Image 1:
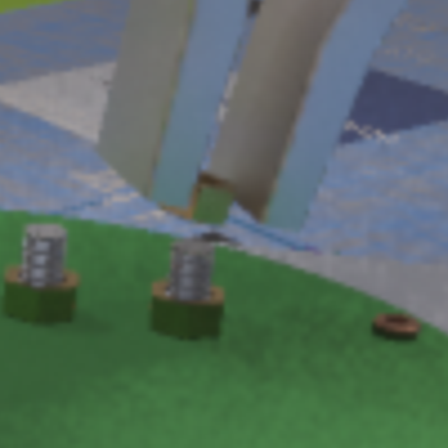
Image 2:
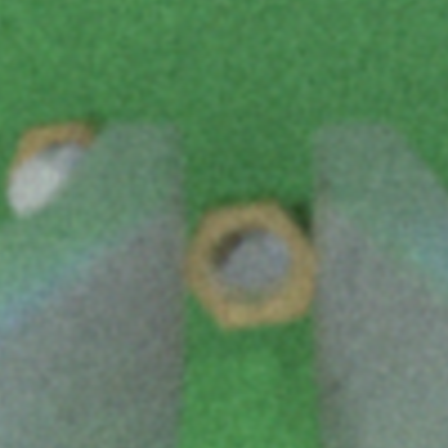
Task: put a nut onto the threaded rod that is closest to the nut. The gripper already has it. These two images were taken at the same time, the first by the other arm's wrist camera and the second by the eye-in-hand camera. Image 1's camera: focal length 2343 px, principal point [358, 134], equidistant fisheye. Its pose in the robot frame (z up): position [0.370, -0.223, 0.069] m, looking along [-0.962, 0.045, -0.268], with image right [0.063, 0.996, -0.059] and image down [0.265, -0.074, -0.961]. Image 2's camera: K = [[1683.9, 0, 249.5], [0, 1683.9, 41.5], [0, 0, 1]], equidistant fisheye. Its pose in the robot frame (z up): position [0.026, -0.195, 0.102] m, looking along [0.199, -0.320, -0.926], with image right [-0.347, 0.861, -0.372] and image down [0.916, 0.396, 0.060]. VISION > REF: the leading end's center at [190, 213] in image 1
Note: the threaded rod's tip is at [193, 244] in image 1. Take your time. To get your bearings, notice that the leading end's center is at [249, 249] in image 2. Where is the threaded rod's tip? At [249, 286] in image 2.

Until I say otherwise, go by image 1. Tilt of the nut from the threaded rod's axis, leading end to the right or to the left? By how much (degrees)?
Left, 11 degrees

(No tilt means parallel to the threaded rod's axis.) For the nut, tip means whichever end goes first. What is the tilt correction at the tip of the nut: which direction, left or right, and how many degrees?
Right, 11°

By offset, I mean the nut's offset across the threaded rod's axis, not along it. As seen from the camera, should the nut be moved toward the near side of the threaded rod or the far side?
near

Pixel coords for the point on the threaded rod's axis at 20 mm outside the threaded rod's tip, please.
[210, 100]

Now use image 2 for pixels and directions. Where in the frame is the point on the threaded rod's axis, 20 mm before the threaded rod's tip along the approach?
[193, 360]

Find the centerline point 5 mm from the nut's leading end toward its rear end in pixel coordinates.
[249, 266]

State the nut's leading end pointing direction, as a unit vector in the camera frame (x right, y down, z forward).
[0.00, -0.14, 0.99]

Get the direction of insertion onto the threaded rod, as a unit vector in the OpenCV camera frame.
[0.21, -0.13, 0.97]

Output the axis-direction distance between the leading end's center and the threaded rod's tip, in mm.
3.1 mm

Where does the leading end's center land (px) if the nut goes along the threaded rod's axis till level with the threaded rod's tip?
[257, 240]

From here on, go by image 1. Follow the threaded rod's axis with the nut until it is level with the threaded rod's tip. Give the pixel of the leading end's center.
[187, 234]

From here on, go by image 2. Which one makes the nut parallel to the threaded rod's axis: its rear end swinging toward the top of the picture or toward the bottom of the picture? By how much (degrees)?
0 degrees

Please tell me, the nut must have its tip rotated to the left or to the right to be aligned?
To the right.
